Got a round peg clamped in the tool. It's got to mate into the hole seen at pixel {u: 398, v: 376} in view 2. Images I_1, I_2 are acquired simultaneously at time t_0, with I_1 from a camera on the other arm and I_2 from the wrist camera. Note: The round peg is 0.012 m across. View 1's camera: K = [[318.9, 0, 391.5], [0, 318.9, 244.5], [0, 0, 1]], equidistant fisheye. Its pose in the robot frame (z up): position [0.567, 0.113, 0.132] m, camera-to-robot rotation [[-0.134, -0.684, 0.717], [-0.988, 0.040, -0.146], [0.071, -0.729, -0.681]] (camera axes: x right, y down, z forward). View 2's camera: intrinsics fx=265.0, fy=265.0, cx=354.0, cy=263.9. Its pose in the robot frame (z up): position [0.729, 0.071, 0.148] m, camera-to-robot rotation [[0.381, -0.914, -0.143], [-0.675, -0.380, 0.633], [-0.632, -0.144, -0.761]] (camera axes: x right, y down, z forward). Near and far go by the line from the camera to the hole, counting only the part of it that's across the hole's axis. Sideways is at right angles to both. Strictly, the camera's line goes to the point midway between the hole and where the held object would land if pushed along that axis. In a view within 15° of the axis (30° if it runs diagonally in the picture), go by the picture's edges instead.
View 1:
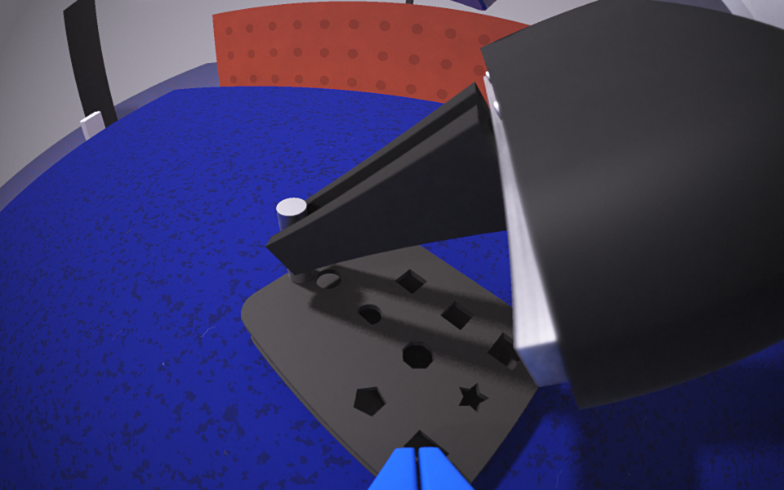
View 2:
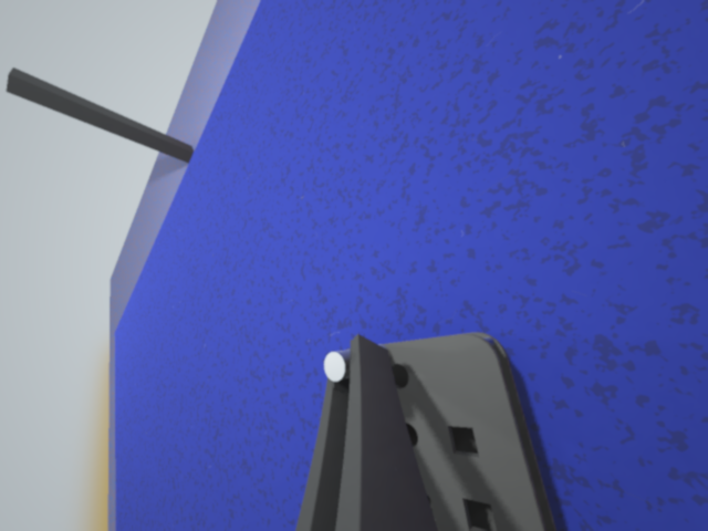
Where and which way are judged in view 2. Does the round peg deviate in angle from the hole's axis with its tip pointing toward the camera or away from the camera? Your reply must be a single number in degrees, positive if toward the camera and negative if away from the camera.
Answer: -1

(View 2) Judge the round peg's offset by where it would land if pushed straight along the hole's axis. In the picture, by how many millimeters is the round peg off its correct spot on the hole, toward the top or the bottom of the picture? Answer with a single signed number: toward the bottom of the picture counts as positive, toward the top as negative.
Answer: -12 mm

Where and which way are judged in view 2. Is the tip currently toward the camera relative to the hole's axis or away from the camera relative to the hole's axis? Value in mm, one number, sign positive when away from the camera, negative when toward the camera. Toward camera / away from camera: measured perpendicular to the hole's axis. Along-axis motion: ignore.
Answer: +6

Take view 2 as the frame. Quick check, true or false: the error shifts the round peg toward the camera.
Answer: False

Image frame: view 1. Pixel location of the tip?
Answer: [301, 273]

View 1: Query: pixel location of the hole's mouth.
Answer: [328, 278]

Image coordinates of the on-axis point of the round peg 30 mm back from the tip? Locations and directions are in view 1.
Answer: [293, 223]

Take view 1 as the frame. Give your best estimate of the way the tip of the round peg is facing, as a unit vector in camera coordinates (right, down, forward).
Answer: [-0.09, 0.74, 0.67]

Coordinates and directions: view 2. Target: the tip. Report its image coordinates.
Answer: [381, 356]

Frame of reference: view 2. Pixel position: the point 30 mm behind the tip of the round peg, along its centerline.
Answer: [346, 363]

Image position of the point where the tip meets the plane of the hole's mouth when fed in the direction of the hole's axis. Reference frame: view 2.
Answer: [382, 355]

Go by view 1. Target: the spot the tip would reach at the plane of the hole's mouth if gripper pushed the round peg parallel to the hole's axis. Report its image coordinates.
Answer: [301, 274]

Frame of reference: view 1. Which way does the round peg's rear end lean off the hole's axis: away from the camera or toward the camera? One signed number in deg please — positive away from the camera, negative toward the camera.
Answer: +1
